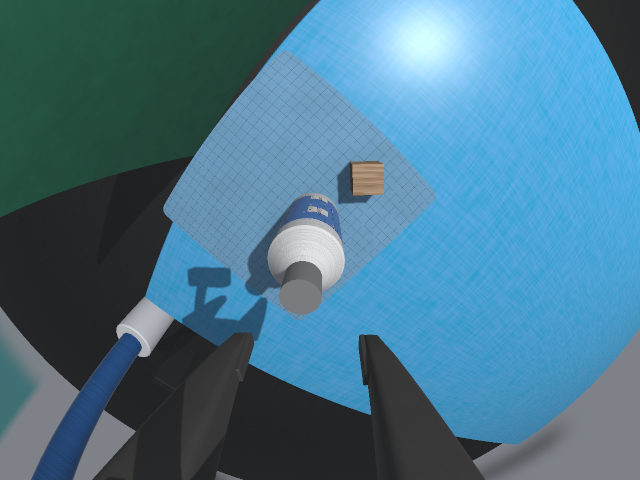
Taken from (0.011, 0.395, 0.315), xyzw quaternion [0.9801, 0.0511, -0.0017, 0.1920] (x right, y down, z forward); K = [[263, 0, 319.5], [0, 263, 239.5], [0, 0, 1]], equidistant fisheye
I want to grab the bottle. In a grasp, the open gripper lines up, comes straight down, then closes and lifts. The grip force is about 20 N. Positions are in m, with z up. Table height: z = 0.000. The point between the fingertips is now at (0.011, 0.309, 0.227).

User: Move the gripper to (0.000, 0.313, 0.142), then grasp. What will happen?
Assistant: It slips out as the fingers close.
